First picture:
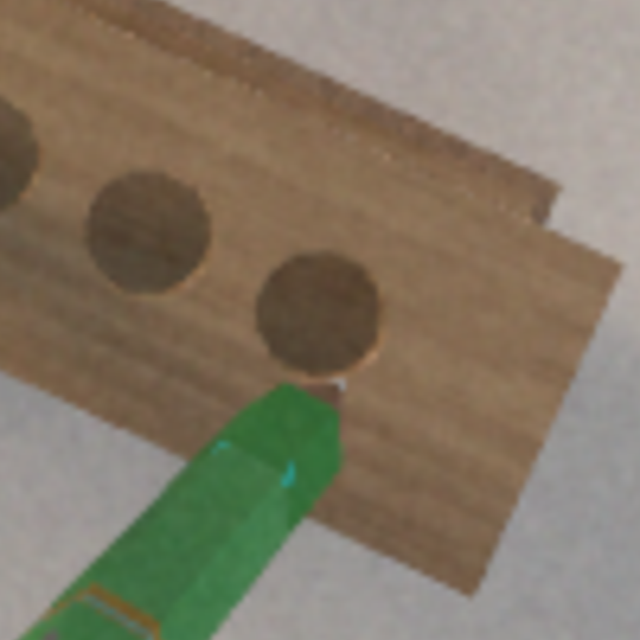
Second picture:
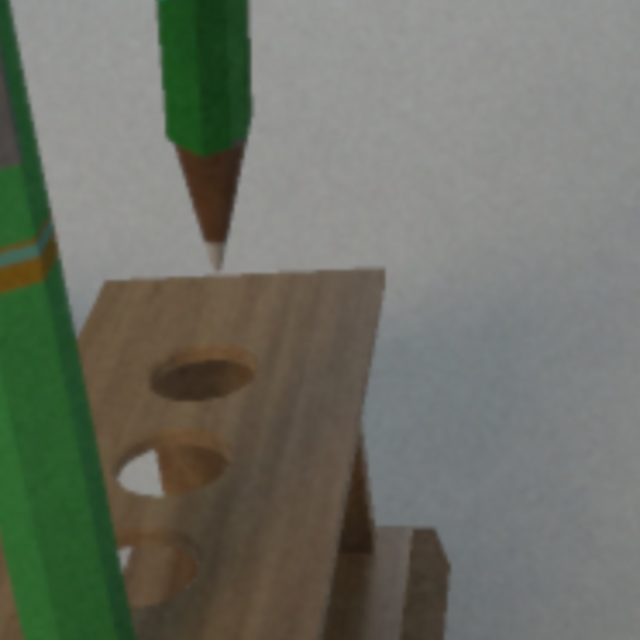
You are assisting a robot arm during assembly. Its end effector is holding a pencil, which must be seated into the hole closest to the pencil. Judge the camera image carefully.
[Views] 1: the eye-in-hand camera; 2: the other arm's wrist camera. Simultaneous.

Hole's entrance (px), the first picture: [321, 316]
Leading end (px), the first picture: [339, 383]
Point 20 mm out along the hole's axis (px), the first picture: [362, 379]
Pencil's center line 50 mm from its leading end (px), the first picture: [158, 591]
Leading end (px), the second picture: [217, 268]
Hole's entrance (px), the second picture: [201, 371]
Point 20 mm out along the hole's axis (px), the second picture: [167, 163]
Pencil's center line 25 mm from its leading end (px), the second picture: [204, 33]
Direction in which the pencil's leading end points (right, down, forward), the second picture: [0.13, 0.72, 0.69]
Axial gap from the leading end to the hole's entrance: 9 mm
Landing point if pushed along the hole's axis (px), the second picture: [232, 364]
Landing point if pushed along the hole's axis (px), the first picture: [320, 352]
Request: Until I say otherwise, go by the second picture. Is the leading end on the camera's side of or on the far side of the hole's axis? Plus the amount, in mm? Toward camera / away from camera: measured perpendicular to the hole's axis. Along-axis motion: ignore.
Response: 0 mm
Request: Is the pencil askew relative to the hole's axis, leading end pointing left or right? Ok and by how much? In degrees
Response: Left, 4 degrees
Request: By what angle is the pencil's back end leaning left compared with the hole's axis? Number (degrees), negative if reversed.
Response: -4
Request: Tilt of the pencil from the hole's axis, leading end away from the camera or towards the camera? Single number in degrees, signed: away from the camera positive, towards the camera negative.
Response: +19
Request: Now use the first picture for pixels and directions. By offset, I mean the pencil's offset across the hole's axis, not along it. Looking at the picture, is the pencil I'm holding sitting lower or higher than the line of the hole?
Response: lower
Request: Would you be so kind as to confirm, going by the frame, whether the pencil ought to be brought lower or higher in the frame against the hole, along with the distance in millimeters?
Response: Higher, 3 mm
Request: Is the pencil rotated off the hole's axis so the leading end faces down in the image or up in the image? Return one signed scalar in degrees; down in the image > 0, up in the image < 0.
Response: -1
